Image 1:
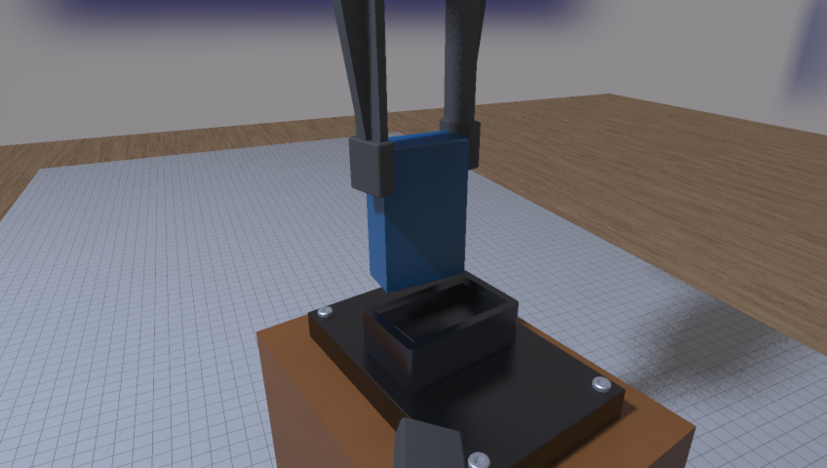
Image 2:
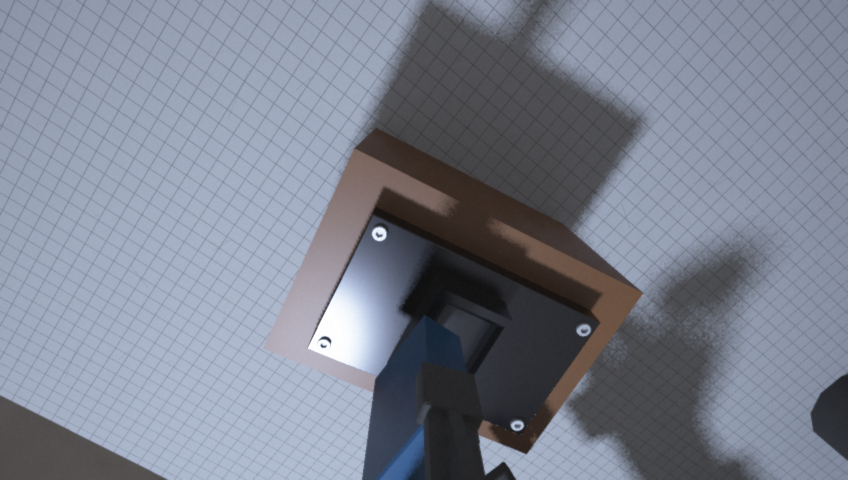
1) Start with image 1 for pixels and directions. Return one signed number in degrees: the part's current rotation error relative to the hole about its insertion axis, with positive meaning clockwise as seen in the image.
7.9
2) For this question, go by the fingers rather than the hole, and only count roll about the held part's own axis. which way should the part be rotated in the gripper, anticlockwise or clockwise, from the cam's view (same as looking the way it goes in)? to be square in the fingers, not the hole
anticlockwise
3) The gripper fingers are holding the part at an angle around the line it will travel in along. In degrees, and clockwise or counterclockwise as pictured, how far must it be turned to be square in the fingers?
16.3 degrees, counterclockwise
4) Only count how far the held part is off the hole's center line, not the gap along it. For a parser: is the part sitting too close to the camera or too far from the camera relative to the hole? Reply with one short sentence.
It is too far from the camera.
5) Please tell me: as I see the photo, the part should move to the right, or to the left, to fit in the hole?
To the right
